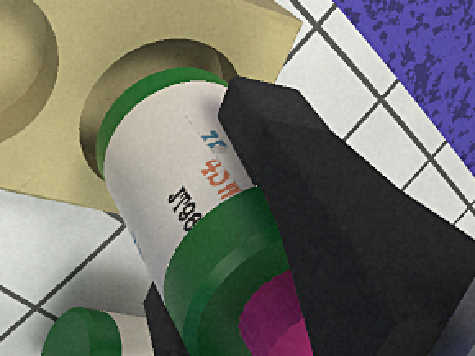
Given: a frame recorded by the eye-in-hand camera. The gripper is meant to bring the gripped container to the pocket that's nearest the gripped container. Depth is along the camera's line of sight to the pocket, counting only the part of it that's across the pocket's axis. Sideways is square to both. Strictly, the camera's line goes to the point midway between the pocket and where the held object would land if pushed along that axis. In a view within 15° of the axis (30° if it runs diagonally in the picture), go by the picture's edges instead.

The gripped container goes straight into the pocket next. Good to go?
Yes. It's lined up and straight, so guide it straight in.

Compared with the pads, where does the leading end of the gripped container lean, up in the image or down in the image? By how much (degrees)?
0.0 degrees
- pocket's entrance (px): [164, 120]
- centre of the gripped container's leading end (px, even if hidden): [168, 135]
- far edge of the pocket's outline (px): [202, 174]
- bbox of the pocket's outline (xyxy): [79, 39, 243, 193]
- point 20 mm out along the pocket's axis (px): [190, 156]
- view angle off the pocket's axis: 35.1 degrees
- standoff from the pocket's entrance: 6.7 mm
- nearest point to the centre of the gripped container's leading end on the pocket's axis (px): [172, 131]
